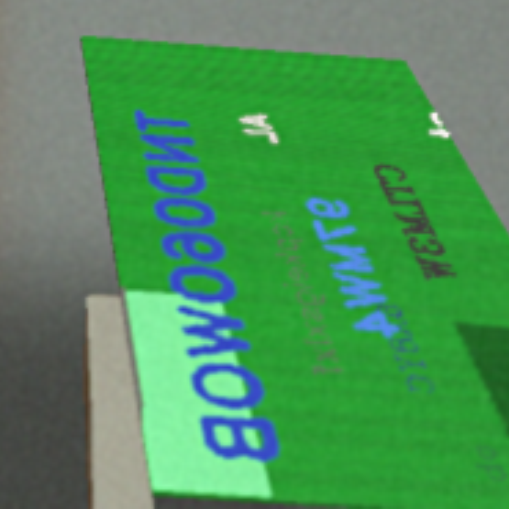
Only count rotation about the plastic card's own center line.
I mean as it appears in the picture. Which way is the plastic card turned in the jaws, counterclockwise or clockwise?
clockwise
